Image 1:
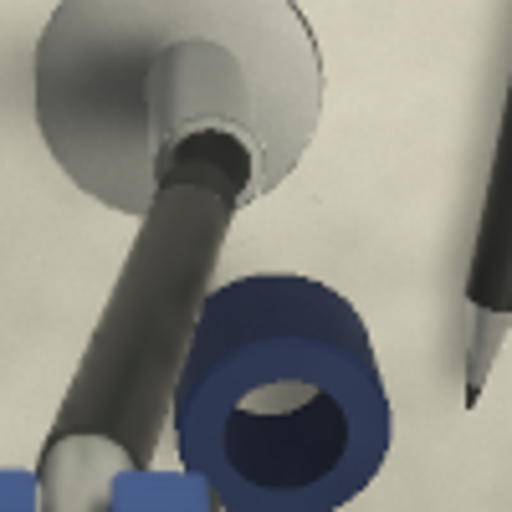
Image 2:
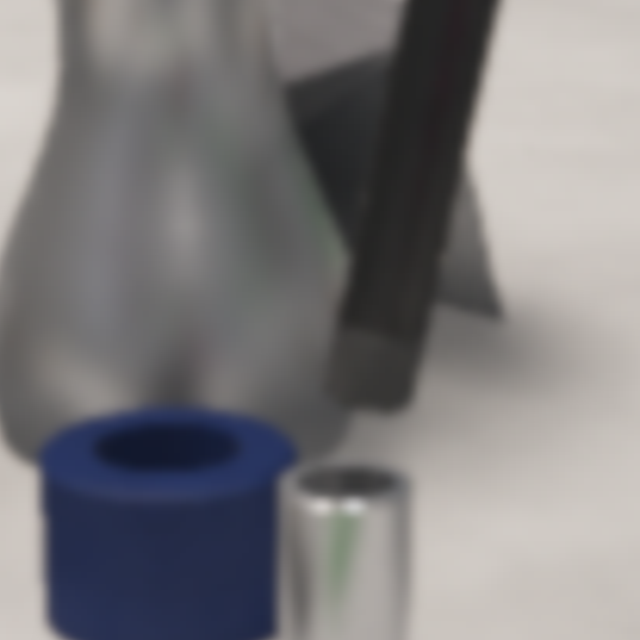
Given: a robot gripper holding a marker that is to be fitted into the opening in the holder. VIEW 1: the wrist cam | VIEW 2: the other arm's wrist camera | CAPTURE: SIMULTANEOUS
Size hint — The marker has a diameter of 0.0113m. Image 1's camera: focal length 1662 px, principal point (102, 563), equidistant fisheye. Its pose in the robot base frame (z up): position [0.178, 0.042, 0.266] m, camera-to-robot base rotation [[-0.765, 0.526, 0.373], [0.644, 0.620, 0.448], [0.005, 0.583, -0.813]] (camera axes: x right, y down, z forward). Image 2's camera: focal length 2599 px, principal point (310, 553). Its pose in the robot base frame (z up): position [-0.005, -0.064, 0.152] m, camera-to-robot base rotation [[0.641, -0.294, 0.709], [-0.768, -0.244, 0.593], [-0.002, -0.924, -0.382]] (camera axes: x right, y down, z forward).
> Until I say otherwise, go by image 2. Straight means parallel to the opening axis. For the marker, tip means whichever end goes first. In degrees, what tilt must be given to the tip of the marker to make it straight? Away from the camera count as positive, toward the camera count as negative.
+2°
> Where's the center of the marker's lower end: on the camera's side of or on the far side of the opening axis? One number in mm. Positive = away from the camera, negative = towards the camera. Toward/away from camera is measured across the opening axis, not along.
0.4
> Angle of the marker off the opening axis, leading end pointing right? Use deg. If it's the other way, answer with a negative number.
-11
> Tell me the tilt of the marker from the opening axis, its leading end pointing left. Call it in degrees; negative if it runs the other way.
11
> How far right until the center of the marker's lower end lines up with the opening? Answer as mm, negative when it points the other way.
-2.3
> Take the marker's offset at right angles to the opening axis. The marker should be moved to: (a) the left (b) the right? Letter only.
a
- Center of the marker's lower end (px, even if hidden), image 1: (197, 195)
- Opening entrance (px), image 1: (209, 168)
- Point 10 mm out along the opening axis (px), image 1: (214, 194)
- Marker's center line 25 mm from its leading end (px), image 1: (168, 270)
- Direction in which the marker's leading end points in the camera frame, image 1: [0.20, -0.57, 0.79]
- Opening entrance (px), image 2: (346, 482)
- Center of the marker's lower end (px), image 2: (366, 401)
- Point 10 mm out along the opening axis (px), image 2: (346, 404)
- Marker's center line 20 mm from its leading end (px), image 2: (400, 241)
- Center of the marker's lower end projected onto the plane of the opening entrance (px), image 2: (365, 481)
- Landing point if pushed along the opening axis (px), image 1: (193, 167)
